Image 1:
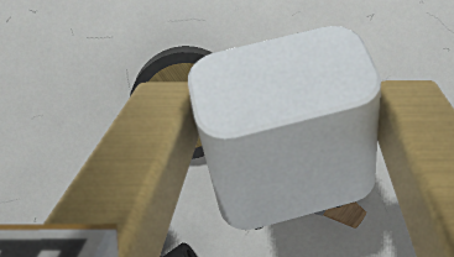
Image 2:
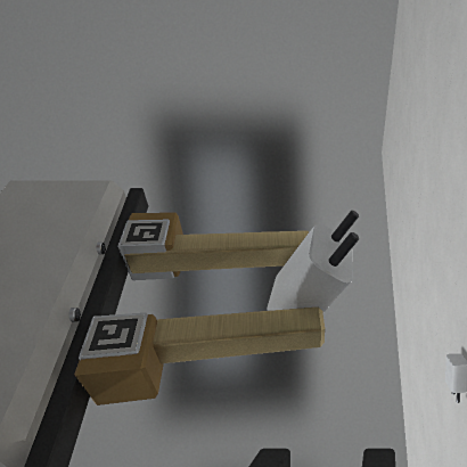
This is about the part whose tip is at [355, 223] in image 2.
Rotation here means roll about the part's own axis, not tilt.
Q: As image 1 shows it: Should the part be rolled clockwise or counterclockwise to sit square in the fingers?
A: Clockwise
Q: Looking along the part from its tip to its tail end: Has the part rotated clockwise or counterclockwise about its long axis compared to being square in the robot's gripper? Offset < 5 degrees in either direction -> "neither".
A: Clockwise
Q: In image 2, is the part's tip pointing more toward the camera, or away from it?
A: Toward
